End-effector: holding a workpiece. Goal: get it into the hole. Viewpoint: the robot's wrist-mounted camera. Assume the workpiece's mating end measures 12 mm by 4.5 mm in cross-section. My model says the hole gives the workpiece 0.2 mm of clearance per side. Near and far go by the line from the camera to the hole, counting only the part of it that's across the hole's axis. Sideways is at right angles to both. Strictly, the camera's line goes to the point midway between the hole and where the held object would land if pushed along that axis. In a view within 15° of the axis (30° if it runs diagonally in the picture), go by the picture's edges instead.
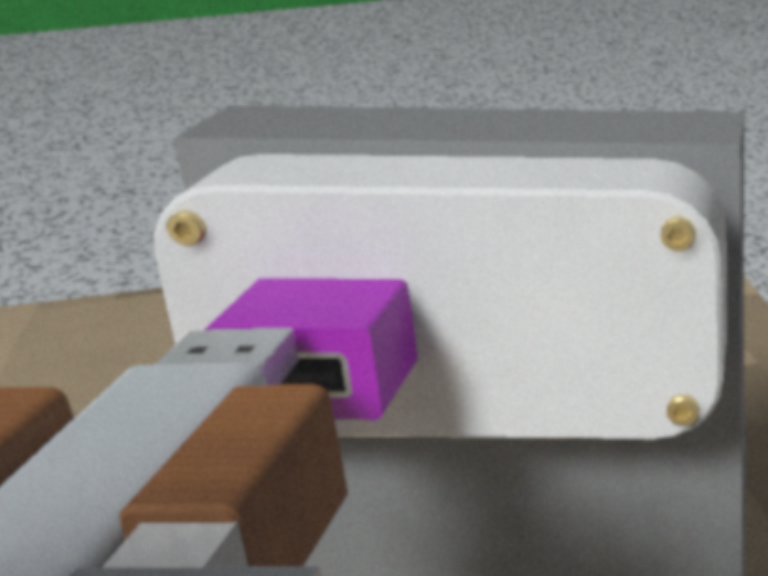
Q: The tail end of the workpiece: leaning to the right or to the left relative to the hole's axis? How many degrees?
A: right, 1°

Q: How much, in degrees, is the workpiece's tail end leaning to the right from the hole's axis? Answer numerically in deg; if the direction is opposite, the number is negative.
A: +1

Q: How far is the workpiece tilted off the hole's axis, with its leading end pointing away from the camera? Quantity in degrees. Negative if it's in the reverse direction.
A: +3

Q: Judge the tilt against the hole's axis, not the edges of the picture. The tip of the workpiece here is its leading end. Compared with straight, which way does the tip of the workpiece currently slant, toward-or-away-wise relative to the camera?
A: Away from the camera
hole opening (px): (293, 374)
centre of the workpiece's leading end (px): (245, 345)
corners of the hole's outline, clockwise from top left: (239, 356), (341, 357), (347, 392), (246, 391)
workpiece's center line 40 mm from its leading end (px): (56, 551)
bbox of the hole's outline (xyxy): [239, 356, 347, 392]
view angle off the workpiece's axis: 34°
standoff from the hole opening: 1.8 mm
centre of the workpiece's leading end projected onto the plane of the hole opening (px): (251, 338)
